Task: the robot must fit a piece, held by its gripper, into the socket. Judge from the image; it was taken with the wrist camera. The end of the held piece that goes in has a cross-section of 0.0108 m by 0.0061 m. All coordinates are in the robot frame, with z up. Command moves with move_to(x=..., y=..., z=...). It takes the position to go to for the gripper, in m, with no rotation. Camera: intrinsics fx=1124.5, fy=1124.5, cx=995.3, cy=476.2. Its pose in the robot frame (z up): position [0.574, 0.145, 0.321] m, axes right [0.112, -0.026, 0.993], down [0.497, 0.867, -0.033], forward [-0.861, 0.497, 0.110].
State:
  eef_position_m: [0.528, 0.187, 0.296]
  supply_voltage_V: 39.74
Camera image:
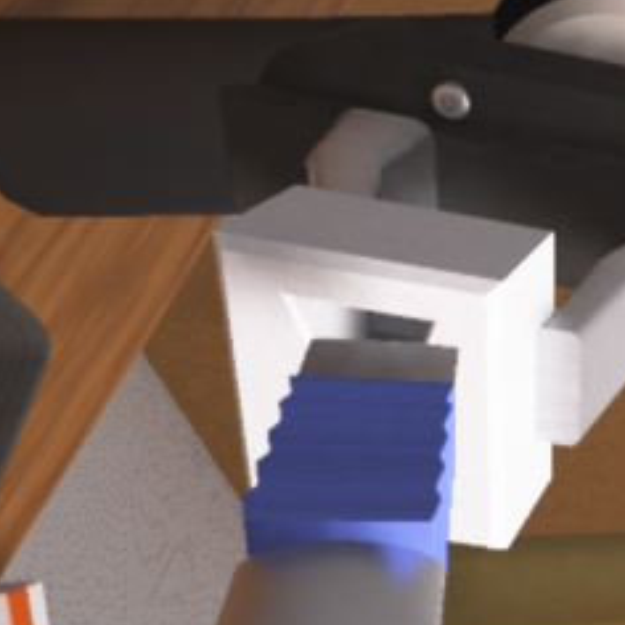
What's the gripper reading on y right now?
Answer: 0.187 m
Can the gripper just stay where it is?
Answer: move_to(x=0.528, y=0.187, z=0.296)
